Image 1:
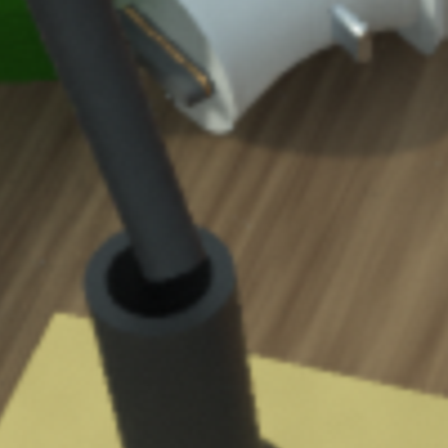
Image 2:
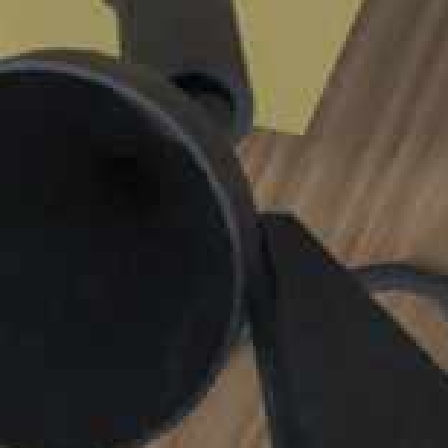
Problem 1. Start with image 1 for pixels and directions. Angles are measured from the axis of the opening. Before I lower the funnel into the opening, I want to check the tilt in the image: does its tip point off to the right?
Yes
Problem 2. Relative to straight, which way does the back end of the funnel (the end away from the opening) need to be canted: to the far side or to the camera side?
Camera side
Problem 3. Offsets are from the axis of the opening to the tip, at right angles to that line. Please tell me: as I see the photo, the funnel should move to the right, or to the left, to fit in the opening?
To the left
